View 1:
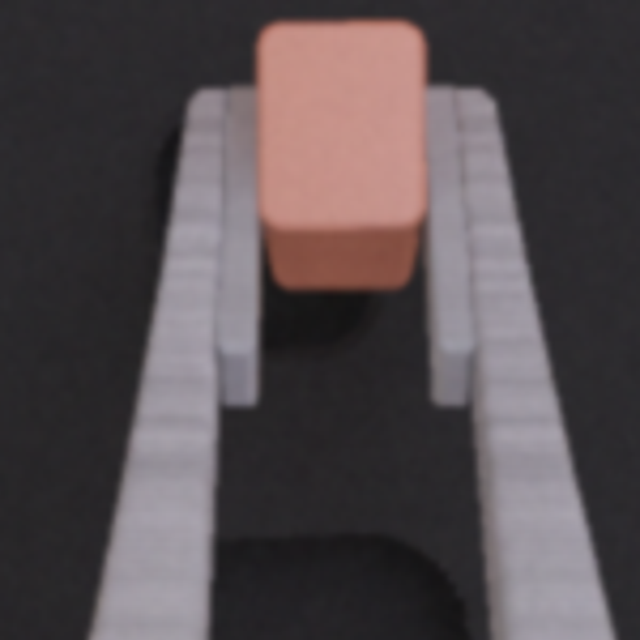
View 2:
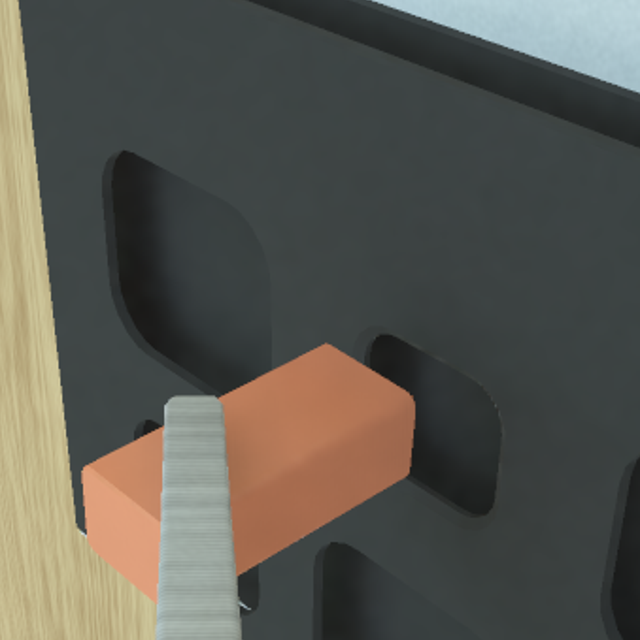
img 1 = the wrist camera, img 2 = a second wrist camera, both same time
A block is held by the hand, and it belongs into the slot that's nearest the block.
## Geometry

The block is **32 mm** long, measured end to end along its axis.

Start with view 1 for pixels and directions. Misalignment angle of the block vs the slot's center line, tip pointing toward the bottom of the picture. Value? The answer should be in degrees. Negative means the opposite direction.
-2
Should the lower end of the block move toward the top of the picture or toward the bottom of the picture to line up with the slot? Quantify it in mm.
0 mm
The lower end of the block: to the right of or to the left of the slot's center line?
right
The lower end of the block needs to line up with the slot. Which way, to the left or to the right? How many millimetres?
left, 7 mm
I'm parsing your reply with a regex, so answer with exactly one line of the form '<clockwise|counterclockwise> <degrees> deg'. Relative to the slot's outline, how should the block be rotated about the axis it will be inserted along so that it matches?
counterclockwise 3 deg
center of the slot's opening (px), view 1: (262, 226)
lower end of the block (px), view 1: (341, 203)
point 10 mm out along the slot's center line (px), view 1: (258, 203)
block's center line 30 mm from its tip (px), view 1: (341, 130)
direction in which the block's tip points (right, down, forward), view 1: [0.02, 0.20, 0.98]
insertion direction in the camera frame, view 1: [0.01, 0.23, 0.97]
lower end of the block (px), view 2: (366, 409)
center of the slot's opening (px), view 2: (422, 428)
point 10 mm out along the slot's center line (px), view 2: (356, 462)
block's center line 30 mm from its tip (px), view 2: (144, 530)
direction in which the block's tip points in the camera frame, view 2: [0.78, -0.42, 0.47]
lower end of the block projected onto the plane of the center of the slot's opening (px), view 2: (427, 378)
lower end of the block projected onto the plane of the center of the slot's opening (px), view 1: (340, 224)
